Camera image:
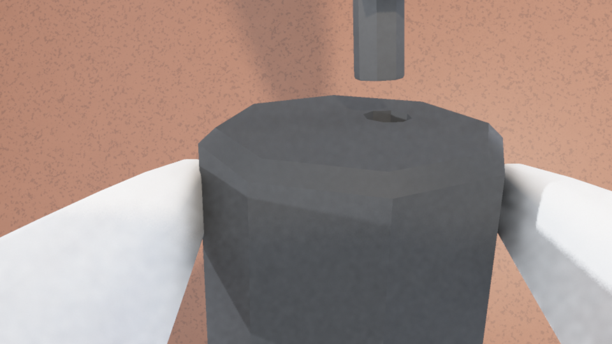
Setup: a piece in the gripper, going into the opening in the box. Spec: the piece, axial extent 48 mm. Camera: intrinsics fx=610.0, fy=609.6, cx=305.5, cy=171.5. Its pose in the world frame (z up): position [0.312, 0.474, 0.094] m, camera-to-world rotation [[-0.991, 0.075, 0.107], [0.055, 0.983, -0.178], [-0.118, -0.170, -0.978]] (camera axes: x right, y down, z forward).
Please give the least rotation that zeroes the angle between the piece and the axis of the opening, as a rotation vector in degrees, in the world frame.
[-5, -1, -3]
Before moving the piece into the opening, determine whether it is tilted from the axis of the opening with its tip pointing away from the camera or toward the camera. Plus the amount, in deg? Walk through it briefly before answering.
If it were straight, the piece would be seen about 79° from end-on
It's seen about 84° from end-on
Its tail end leans 84 - 79 = 5° away from the camera, so its tip points toward the camera
So: toward, 5°
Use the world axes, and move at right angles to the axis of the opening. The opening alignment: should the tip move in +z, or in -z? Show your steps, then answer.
Move right ≈ 1.6 mm, along [-0.99, 0.13, -0.01]
Move away from the camera ≈ 3.1 mm, along [-0.06, -0.49, -0.87]
z: 1.6 × -0.01 + 3.1 × -0.87 = -2.7 mm
So: -z
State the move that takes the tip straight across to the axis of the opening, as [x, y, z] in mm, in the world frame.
[-1.8, -1.3, -2.7]
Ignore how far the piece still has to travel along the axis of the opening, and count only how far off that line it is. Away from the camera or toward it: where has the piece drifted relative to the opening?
Toward it
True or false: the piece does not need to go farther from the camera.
False
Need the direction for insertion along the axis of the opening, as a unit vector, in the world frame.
[0.12, 0.86, -0.49]
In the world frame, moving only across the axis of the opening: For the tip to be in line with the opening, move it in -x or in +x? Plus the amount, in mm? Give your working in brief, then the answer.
Move right ≈ 1.6 mm, along [-0.99, 0.13, -0.01]
Move away from the camera ≈ 3.1 mm, along [-0.06, -0.49, -0.87]
x: 1.6 × -0.99 + 3.1 × -0.06 = -1.8 mm
So: -x, 1.8 mm
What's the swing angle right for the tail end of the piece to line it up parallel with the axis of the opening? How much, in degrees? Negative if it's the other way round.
4
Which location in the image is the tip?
(379, 78)
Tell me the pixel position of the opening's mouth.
(387, 116)
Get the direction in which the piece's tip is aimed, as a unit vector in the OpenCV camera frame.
[0.04, 0.97, 0.26]
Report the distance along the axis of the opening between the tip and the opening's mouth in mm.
6.6 mm
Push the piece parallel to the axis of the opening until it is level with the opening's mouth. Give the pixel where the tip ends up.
(376, 120)
